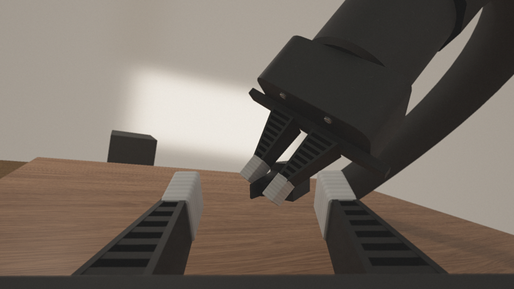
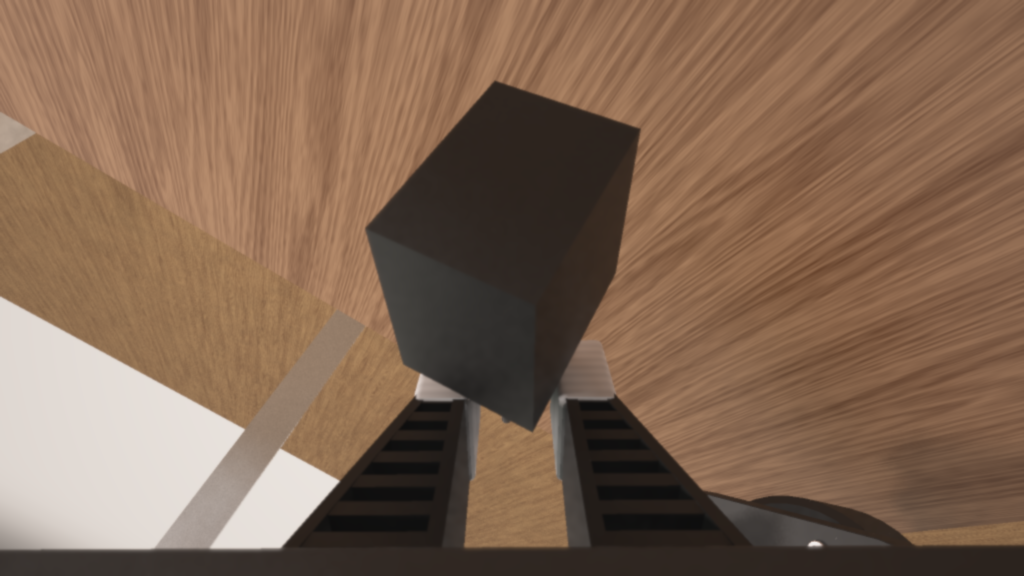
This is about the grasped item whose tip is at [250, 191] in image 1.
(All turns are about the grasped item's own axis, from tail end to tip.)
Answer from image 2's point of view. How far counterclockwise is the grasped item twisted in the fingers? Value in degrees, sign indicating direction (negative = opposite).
-29
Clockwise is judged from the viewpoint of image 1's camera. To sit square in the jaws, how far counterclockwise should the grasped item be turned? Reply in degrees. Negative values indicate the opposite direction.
-29
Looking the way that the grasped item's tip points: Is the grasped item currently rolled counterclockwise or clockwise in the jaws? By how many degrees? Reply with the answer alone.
29° clockwise
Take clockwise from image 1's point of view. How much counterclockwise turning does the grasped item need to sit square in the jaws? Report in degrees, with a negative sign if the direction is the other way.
-29
